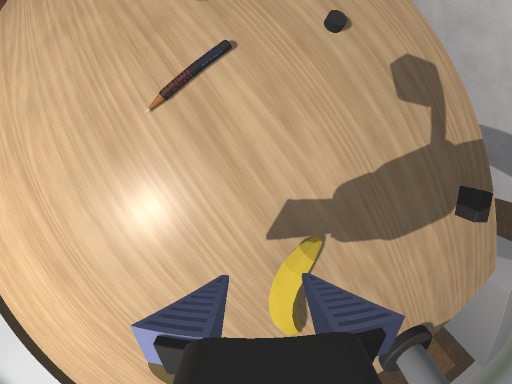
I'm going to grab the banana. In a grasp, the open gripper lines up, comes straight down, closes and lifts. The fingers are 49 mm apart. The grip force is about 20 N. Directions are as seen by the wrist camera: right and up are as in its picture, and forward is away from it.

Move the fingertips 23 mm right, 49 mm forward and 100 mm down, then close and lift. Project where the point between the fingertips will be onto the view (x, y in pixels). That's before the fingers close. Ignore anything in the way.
[283, 343]

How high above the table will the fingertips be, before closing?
16 mm

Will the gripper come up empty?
Yes.

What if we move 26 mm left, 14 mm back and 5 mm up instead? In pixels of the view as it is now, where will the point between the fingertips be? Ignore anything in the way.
[223, 277]

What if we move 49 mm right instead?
[335, 273]

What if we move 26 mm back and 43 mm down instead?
[266, 351]
